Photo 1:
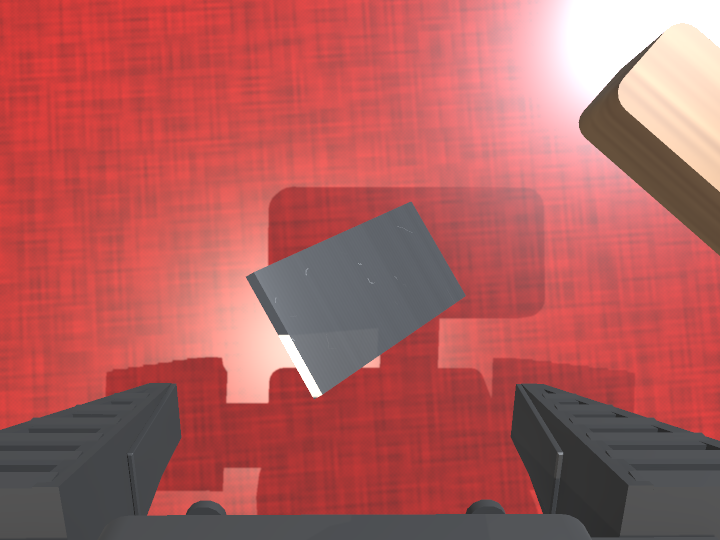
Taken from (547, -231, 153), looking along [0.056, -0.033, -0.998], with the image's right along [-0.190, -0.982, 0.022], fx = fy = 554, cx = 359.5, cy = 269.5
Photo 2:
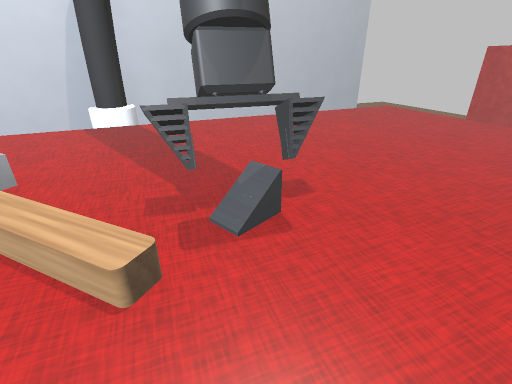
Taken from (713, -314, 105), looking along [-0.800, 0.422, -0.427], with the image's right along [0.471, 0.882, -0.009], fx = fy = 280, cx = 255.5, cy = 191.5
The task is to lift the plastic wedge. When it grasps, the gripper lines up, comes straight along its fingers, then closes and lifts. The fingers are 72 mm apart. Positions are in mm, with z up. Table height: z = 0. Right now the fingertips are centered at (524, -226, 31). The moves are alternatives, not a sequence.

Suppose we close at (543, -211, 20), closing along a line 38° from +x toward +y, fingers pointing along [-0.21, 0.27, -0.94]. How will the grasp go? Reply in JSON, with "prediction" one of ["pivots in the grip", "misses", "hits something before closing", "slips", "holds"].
{"prediction": "holds"}

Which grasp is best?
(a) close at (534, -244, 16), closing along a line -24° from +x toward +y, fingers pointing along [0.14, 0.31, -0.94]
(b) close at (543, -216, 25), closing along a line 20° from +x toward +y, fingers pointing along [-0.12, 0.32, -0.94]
(b)

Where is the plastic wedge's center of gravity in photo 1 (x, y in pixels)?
(346, 300)

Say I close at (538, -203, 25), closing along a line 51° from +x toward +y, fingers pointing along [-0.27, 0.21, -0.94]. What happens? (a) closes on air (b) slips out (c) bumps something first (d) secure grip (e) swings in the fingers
b

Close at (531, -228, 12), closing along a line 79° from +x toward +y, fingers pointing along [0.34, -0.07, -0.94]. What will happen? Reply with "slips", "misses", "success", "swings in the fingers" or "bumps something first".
slips

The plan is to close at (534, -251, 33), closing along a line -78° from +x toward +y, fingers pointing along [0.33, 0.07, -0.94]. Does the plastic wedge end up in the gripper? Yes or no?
No

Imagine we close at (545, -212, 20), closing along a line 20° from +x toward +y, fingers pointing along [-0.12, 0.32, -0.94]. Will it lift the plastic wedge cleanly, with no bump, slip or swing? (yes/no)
yes
